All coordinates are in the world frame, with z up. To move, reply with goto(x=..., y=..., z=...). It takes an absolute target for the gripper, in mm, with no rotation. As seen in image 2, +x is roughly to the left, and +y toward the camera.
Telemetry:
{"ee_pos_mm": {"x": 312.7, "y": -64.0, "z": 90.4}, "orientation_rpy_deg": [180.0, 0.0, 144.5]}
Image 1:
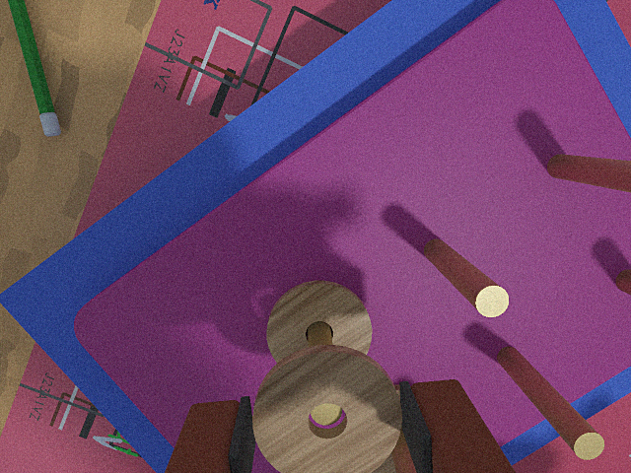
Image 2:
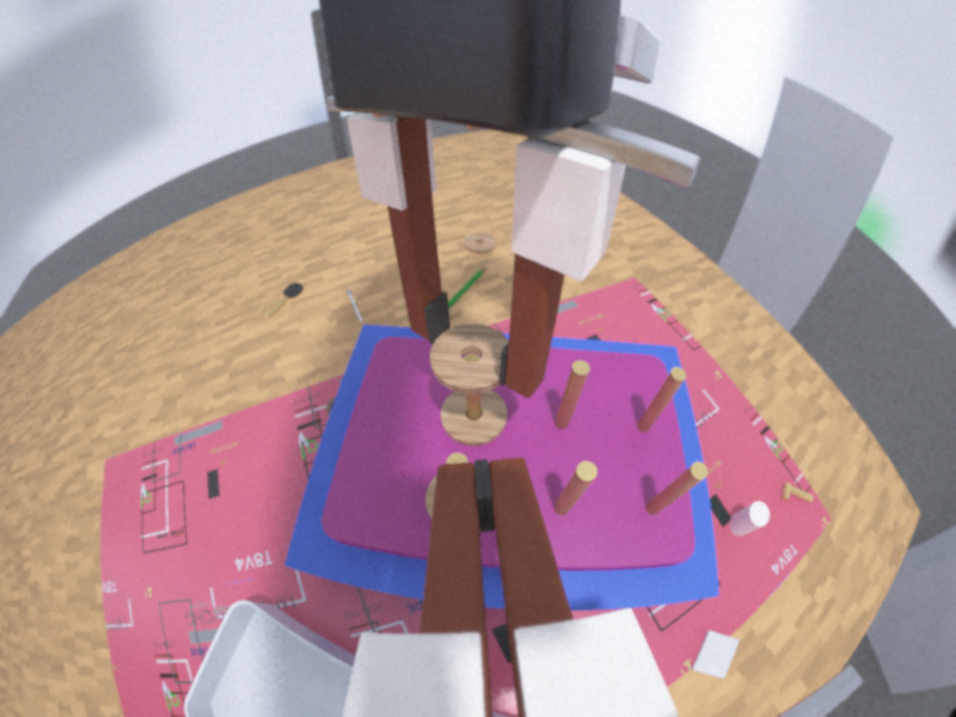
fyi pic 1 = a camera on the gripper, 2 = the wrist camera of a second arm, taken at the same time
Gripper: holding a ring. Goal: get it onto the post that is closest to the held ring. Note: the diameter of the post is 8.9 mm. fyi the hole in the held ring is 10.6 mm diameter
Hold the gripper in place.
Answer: goto(x=312.7, y=-64.0, z=90.4)
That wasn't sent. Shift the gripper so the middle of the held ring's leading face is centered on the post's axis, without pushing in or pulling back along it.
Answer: goto(x=312.7, y=-64.1, z=90.4)
